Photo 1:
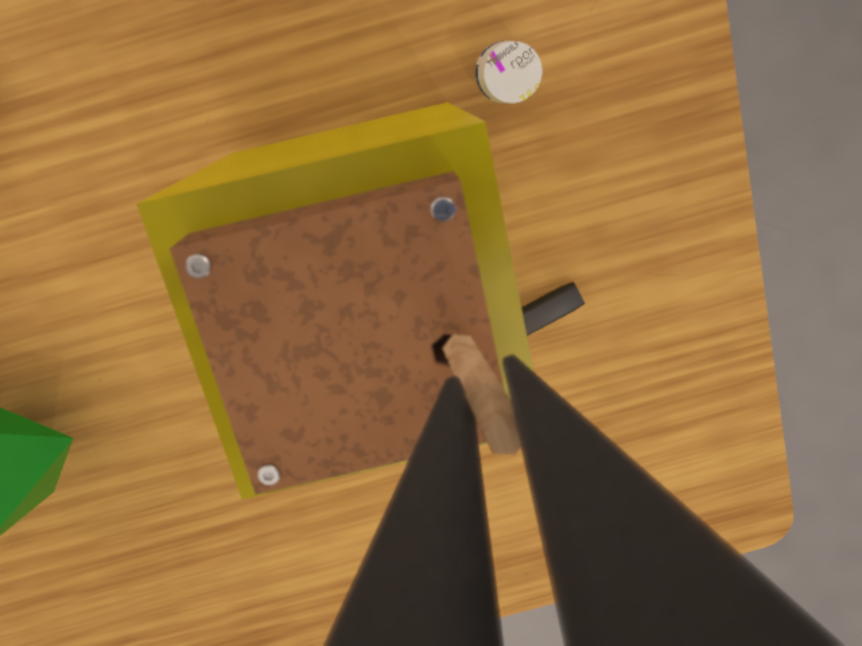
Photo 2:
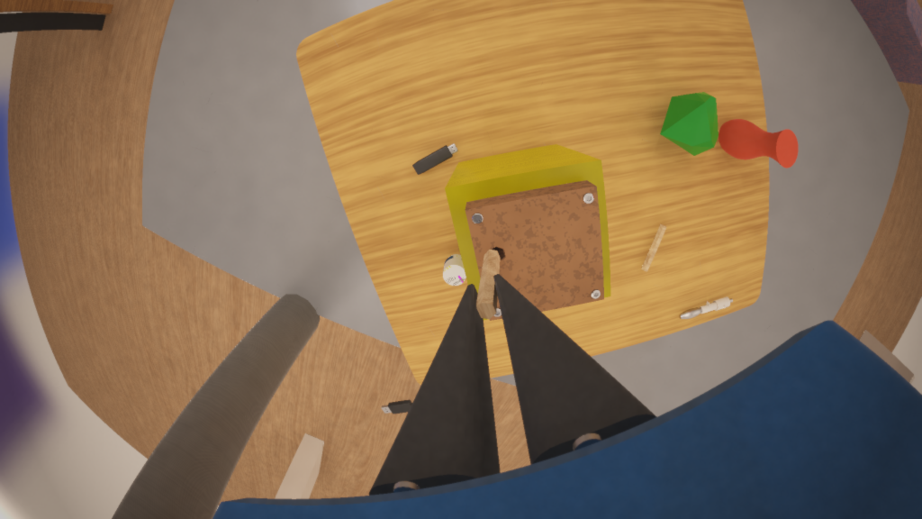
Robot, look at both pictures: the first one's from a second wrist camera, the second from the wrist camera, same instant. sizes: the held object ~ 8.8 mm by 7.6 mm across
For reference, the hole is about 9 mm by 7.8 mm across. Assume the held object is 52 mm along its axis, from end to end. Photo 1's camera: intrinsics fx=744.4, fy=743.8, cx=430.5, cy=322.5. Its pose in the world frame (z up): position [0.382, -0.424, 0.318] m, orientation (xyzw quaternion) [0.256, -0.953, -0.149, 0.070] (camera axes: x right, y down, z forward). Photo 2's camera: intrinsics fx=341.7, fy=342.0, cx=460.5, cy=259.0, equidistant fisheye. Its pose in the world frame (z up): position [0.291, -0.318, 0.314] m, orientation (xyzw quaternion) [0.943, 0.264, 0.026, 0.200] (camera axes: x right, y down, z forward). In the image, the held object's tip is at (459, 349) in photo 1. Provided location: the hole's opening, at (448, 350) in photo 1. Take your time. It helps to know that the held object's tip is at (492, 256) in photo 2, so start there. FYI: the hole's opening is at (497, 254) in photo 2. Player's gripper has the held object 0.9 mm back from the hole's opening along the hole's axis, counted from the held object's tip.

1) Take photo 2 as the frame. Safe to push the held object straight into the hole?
Not yet. Tilt the held object's back end 5° right and 2° towards the camera, pivoting on its tip. Twist it 10° clockwise, as seen from its back end. Move the held object 2.7 mm right. Then push it straight in.
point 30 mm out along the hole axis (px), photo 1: (460, 400)
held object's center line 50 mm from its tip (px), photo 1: (503, 430)
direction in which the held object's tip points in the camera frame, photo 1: [-0.13, -0.27, 0.95]
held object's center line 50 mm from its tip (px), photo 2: (486, 307)
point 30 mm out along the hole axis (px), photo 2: (499, 279)
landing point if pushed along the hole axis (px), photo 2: (492, 255)
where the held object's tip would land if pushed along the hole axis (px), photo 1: (459, 348)
